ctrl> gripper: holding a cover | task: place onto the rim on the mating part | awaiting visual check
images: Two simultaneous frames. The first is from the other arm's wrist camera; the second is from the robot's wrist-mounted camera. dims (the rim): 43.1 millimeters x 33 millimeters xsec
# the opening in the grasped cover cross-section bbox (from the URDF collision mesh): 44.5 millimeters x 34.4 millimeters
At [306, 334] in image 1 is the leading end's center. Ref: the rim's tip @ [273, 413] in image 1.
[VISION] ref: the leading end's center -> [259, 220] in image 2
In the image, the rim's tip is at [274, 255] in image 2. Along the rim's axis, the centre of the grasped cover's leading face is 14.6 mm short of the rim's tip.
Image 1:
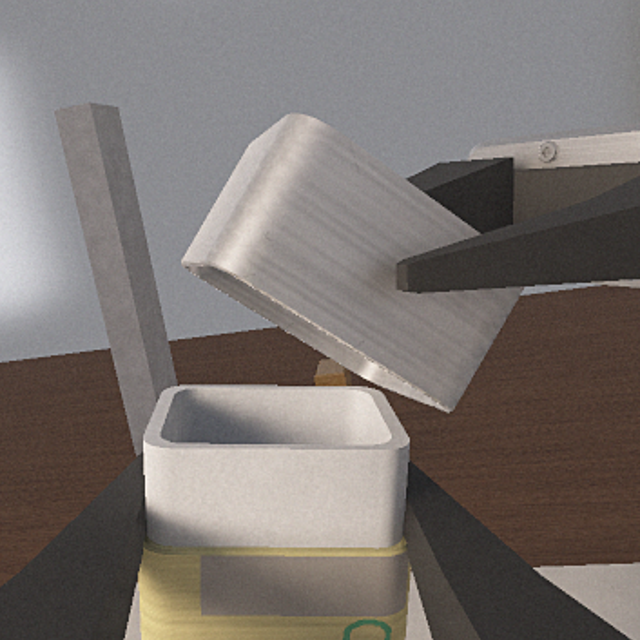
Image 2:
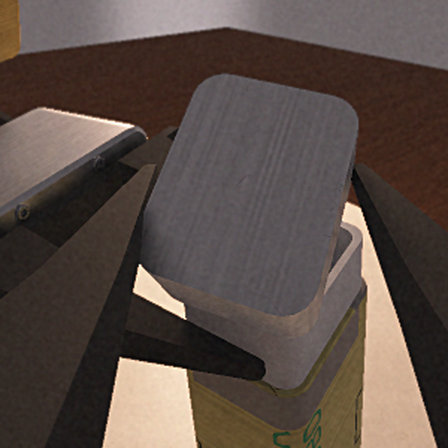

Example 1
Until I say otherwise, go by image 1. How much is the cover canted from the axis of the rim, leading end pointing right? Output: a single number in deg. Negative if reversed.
-29
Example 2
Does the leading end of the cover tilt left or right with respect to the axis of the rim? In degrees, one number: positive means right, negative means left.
-29
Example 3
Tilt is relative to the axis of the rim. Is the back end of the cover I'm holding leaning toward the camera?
No.
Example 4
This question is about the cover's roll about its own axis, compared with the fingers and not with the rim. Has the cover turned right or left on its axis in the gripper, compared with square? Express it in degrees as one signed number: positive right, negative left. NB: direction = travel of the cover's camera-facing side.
-19
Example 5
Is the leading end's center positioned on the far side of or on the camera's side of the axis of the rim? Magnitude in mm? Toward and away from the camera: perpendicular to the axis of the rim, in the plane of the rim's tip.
camera's side, 0.2 mm
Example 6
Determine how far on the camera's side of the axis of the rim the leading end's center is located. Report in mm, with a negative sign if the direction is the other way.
0.2
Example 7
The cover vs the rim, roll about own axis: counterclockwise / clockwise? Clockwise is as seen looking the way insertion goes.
counterclockwise
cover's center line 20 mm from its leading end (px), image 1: [365, 233]
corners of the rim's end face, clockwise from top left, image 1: [164, 384], [378, 386], [416, 450], [138, 448]
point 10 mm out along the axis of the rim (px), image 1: [274, 359]
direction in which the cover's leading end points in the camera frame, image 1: [-0.50, 0.86, 0.00]
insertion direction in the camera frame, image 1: [0.00, 0.96, 0.27]
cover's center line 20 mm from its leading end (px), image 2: [251, 188]
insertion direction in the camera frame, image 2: [0.08, 0.91, 0.41]
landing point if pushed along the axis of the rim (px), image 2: [262, 267]
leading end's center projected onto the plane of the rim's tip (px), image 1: [304, 414]
